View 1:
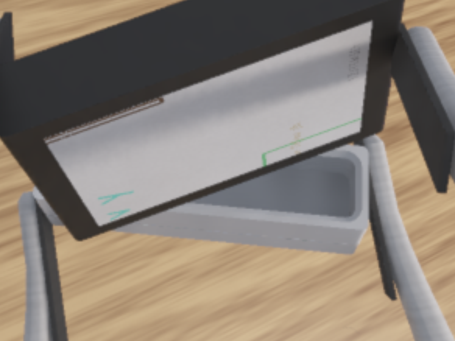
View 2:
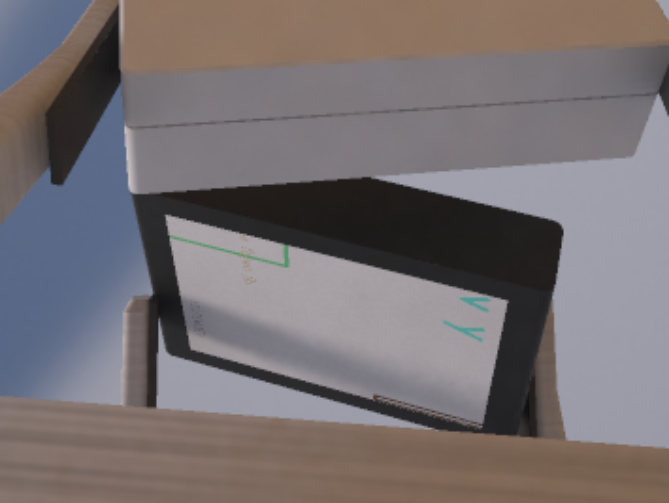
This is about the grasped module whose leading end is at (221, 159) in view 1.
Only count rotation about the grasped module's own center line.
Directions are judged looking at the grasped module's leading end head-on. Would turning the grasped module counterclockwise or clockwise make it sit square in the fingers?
counterclockwise

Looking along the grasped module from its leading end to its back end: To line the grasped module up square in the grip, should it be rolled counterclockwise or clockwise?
counterclockwise
